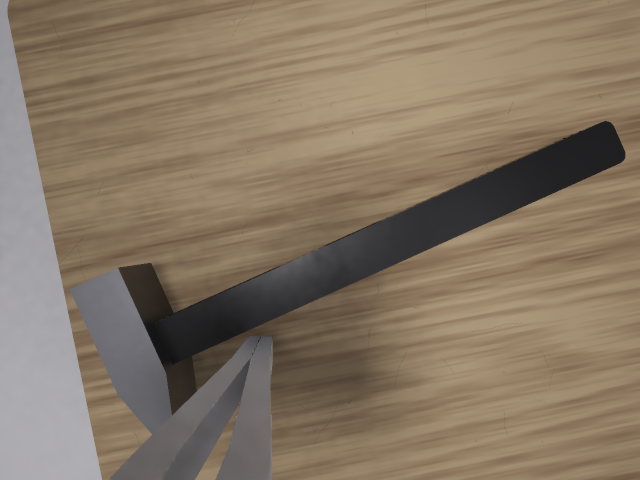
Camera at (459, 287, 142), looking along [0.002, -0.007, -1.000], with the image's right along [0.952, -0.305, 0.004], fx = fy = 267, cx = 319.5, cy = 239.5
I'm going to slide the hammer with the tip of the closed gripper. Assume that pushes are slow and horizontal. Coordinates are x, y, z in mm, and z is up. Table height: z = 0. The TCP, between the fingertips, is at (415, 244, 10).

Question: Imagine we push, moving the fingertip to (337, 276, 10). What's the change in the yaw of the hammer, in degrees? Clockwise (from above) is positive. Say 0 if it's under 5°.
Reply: 21

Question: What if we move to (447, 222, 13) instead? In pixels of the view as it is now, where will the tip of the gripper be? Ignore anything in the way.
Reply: (336, 374)

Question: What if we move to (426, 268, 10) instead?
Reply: (266, 295)
